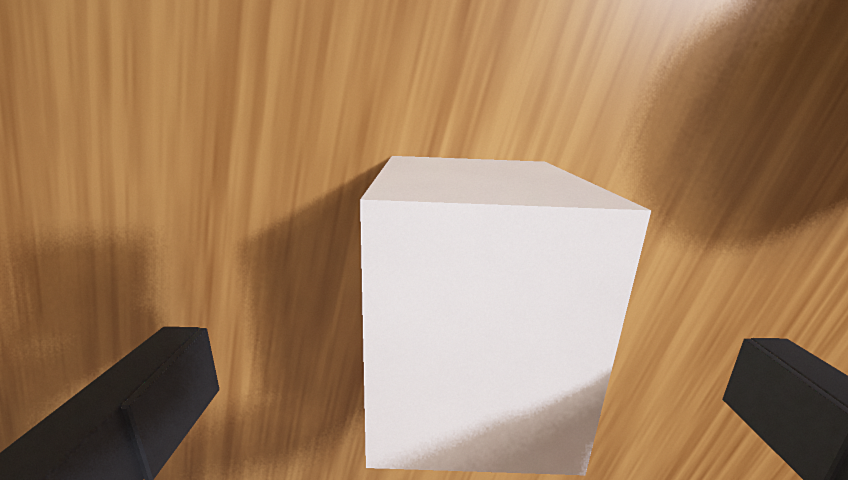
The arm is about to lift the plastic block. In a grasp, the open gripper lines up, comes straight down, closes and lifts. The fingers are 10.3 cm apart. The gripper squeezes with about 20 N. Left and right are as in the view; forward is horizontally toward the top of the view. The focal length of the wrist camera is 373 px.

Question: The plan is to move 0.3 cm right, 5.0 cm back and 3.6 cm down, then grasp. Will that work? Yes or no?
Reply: No

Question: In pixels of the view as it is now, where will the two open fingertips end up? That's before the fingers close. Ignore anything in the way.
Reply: (310, 414) and (617, 420)

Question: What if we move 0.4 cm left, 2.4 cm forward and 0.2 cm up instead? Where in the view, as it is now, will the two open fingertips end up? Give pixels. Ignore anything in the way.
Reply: (158, 253) and (757, 265)

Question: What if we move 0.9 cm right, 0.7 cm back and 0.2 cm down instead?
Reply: (266, 381) and (758, 391)

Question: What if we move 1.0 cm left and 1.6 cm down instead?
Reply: (209, 316) and (638, 324)

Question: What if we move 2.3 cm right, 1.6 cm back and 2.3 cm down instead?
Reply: (354, 355) and (732, 362)

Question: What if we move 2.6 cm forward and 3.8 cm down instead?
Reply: (271, 191) and (651, 198)

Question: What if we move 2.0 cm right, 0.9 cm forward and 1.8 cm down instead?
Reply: (334, 280) and (767, 288)

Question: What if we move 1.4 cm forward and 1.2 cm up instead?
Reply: (155, 333) and (816, 346)
